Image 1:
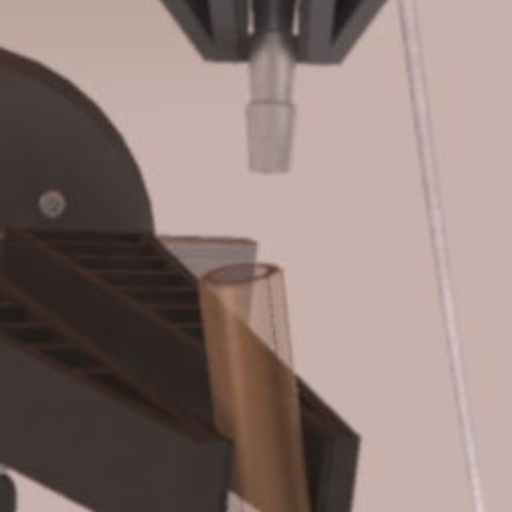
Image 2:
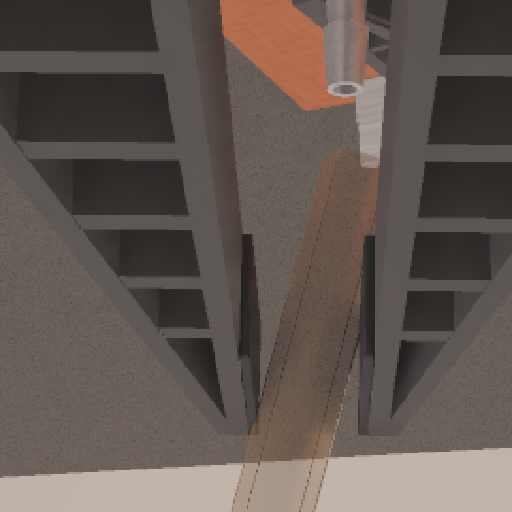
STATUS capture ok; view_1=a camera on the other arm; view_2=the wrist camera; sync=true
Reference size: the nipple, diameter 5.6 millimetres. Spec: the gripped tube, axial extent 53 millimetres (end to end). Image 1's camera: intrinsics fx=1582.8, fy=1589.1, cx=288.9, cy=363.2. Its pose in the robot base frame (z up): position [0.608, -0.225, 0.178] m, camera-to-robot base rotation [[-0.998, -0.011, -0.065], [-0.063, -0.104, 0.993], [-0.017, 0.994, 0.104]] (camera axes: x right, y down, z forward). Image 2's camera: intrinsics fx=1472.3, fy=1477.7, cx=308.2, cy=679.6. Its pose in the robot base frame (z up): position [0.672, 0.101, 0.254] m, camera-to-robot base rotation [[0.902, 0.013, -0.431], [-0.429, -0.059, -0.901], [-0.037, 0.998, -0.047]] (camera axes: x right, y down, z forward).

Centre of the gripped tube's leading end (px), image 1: (240, 273)
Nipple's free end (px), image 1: (270, 172)
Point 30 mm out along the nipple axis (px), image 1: (263, 453)
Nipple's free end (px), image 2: (345, 89)
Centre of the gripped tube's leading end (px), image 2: (360, 171)
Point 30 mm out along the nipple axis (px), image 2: (342, 341)
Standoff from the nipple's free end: 11 mm
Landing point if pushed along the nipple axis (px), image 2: (361, 79)
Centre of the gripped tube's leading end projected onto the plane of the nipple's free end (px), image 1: (242, 173)

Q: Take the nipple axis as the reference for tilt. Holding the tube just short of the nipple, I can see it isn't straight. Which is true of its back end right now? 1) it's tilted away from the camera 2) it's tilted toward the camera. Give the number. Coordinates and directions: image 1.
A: 1

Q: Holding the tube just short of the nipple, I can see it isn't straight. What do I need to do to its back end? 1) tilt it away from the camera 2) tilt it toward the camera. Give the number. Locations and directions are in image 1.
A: 2

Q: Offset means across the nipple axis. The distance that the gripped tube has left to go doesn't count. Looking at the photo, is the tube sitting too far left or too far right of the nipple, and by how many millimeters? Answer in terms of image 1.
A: Too far left, 3 mm

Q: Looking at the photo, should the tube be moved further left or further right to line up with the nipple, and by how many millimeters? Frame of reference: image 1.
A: Further right, 3 mm

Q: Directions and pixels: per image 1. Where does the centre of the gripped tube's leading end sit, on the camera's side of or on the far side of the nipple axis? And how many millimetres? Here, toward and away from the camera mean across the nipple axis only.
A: Far side, 2 mm

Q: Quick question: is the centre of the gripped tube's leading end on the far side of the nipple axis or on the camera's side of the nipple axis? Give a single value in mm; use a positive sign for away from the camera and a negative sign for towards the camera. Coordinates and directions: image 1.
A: 2

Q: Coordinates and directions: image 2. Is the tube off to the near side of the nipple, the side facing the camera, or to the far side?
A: near

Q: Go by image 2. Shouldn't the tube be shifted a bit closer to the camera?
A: No
